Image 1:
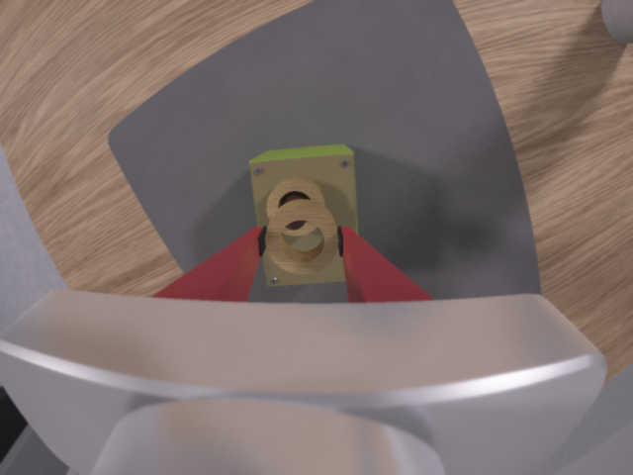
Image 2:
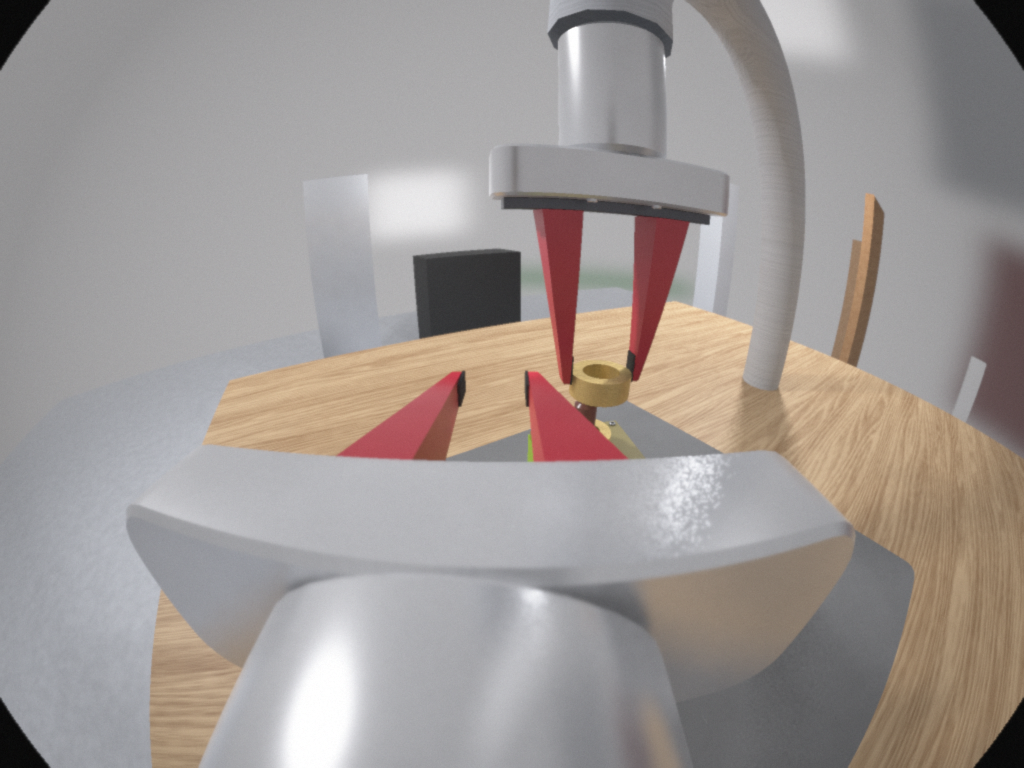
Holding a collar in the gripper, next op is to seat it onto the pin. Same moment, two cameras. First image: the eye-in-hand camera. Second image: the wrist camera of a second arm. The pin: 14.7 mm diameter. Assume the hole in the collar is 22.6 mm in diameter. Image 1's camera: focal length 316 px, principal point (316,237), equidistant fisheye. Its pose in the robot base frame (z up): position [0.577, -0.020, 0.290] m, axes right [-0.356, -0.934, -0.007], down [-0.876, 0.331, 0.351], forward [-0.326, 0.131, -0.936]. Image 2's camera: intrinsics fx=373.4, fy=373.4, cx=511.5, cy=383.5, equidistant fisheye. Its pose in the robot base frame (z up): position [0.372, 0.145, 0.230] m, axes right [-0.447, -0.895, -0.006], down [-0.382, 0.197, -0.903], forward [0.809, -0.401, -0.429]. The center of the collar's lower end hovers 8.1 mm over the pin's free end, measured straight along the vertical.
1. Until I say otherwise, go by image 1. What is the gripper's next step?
Shift the collar 6.8 mm to the left and 3.7 mm toward the viewer. Then guide it straight on.
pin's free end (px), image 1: (292,218)
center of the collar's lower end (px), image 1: (302,232)
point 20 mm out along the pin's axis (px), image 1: (289,230)
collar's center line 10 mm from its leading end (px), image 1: (302,238)
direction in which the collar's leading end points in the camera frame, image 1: [0.00, -0.35, 0.94]
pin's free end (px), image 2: (586,401)
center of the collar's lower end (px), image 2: (598,392)
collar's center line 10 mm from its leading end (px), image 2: (600,378)
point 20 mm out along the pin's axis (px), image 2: (588,372)
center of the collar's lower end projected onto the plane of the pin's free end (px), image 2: (597,404)
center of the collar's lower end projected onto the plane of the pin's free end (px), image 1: (303,227)
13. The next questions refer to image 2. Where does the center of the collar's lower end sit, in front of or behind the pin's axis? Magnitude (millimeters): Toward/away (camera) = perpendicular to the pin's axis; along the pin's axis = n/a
in front, 2.7 mm
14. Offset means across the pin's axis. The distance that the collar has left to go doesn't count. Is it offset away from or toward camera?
Toward
